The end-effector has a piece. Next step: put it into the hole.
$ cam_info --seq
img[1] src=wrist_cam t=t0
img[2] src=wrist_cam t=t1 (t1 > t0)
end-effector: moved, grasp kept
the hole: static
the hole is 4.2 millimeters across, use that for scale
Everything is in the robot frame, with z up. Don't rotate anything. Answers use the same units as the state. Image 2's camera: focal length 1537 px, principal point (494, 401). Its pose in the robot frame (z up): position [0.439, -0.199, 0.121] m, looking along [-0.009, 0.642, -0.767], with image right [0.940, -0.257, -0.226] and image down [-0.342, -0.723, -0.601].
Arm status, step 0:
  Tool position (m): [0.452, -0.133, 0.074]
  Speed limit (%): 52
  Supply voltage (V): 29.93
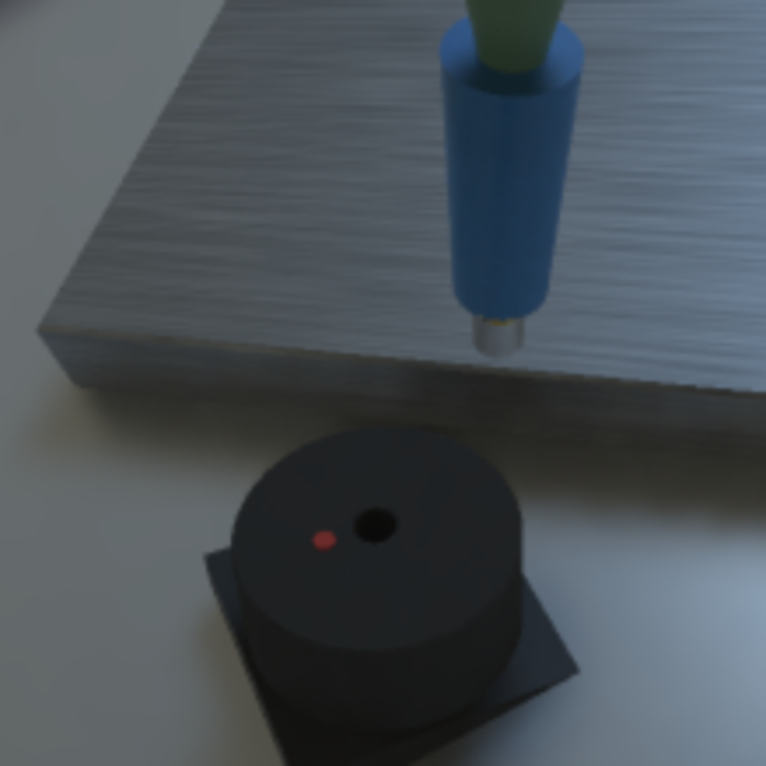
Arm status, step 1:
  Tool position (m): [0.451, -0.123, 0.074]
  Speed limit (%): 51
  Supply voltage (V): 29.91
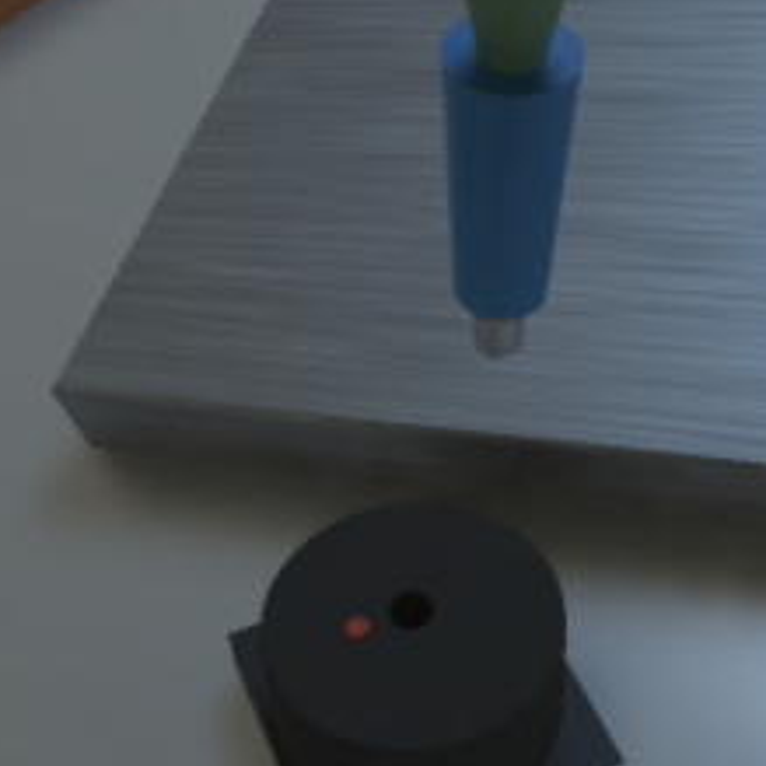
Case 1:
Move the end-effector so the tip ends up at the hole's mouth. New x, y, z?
[0.435, -0.122, 0.043]
